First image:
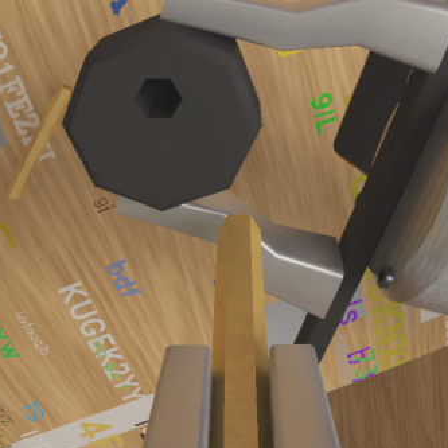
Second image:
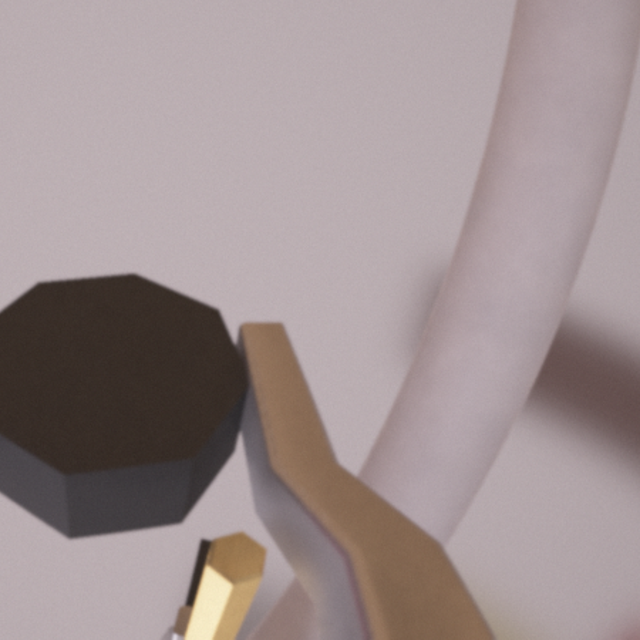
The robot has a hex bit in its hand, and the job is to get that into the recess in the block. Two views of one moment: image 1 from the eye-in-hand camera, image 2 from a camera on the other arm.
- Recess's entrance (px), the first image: [158, 99]
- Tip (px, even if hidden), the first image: [239, 229]
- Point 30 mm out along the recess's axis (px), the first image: [133, 170]
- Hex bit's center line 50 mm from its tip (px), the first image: [240, 421]
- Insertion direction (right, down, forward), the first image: [-0.03, -0.64, 0.77]
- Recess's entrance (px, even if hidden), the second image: [68, 429]
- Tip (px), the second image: [238, 555]
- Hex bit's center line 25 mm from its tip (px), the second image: [211, 628]
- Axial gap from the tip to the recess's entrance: 0.2 mm
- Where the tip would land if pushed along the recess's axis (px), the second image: [238, 555]
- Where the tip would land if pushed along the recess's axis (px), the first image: [239, 228]
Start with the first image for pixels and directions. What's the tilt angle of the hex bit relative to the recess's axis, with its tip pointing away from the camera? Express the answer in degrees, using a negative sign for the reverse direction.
0
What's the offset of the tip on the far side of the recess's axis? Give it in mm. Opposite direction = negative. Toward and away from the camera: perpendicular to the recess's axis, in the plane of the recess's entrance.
25.0
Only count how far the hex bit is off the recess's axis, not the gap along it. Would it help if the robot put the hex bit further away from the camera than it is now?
No
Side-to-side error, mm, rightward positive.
18.1 mm
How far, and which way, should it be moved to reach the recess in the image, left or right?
18.1 mm left
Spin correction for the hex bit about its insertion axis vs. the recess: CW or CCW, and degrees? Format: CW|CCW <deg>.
CW 3
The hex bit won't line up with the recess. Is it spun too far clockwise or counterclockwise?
It's spun 3° too far counterclockwise.
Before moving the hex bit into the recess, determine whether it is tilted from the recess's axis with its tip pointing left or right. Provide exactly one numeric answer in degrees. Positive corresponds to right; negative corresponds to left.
0
